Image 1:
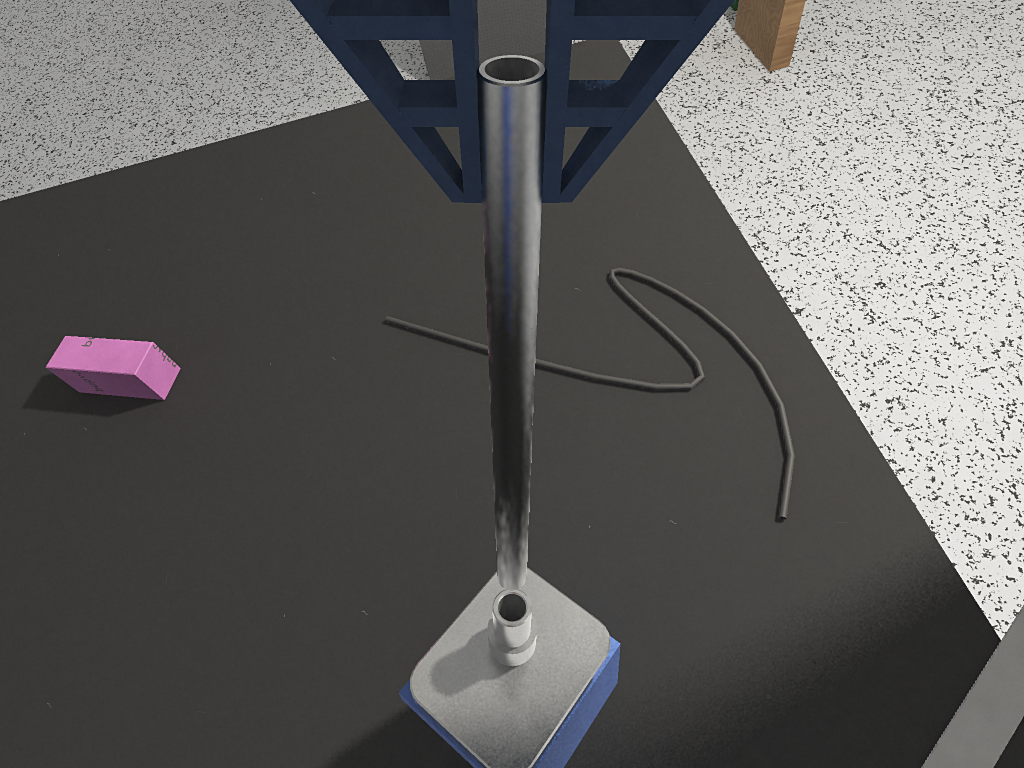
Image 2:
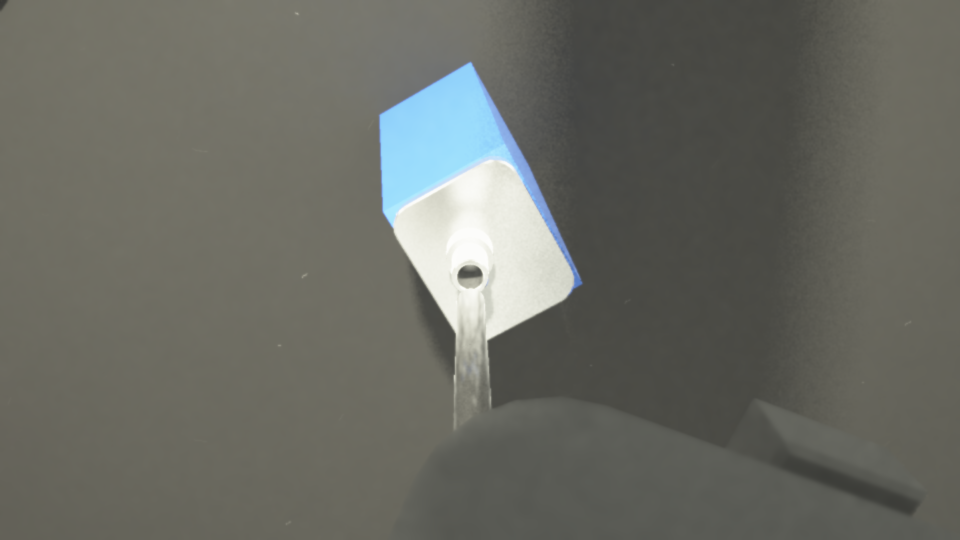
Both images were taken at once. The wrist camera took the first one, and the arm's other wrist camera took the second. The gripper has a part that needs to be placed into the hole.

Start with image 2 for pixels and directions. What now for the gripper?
It's lined up and straight, so push it straight in.
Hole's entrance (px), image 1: (512, 606)
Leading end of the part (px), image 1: (511, 576)
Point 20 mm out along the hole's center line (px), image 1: (512, 578)
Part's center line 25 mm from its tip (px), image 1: (511, 532)
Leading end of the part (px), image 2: (470, 301)
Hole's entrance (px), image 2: (470, 277)
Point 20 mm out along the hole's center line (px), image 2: (470, 300)
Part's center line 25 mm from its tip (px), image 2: (471, 336)
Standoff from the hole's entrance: 21.3 mm
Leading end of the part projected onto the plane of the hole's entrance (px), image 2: (470, 277)
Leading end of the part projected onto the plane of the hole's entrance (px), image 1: (512, 606)
